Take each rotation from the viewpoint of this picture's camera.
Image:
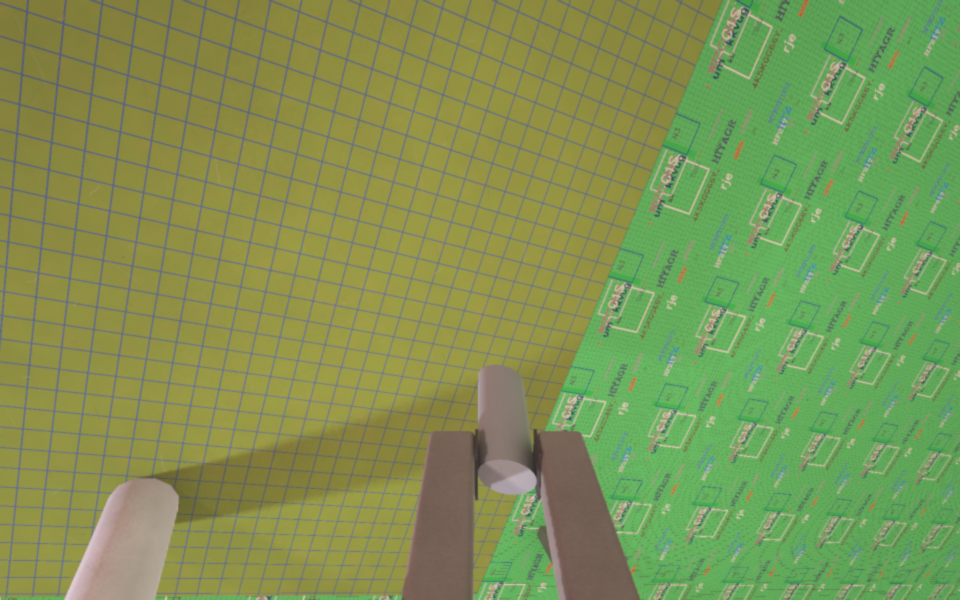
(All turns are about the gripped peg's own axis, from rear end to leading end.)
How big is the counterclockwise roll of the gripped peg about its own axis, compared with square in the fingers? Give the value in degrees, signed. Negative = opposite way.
-20.3
